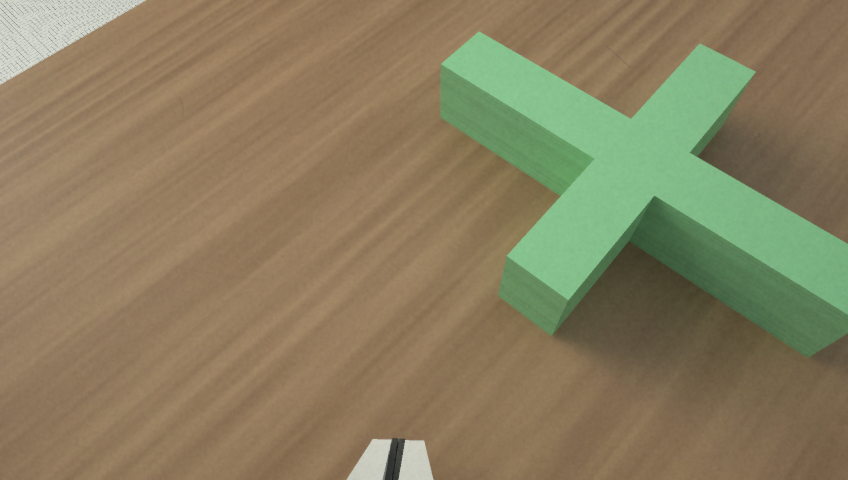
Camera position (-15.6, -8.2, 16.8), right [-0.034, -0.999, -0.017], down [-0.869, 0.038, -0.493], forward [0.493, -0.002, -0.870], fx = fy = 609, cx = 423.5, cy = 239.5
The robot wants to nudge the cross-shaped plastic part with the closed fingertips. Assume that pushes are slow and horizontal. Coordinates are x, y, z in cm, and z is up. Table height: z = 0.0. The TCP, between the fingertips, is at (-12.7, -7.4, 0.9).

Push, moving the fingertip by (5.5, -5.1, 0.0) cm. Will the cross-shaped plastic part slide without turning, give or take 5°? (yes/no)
yes

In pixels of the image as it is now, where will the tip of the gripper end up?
(568, 253)

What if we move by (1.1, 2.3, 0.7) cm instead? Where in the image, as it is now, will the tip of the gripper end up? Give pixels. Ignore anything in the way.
(304, 406)

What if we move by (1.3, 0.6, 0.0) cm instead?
(376, 401)
